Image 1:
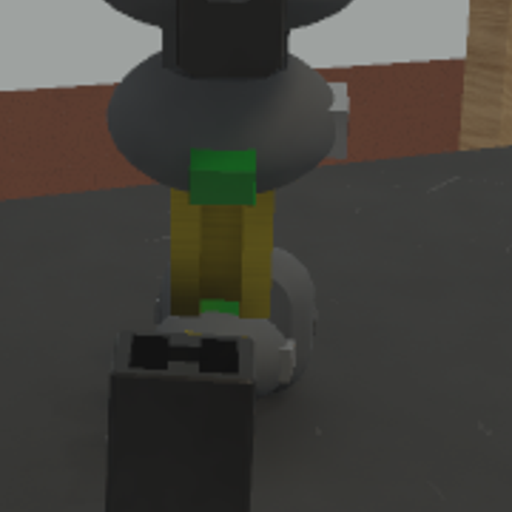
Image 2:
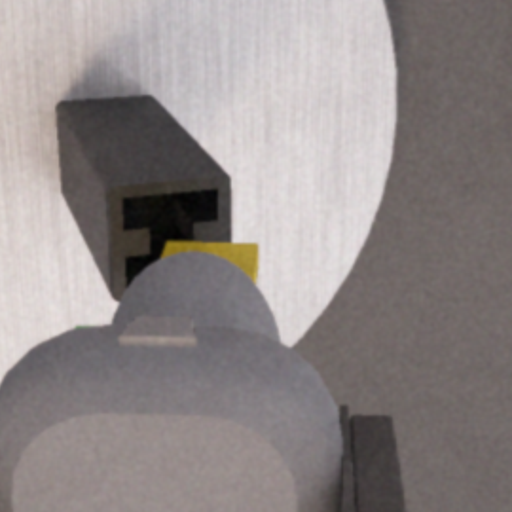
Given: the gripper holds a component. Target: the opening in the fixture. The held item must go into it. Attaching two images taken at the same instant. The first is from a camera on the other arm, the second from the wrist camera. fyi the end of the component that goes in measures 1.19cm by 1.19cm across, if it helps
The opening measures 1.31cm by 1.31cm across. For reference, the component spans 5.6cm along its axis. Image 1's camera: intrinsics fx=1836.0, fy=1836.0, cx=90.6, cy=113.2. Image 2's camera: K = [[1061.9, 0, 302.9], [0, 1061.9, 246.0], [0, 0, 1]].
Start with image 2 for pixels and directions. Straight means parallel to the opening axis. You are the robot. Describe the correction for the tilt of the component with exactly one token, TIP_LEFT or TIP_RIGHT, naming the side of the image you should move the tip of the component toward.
TIP_LEFT
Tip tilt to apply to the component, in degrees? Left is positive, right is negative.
+20.9°
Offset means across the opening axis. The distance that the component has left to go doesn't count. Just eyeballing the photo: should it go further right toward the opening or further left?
It should go further left.
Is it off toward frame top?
No
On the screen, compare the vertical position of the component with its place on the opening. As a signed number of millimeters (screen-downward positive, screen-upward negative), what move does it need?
-4.1 mm
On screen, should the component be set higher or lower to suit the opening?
higher
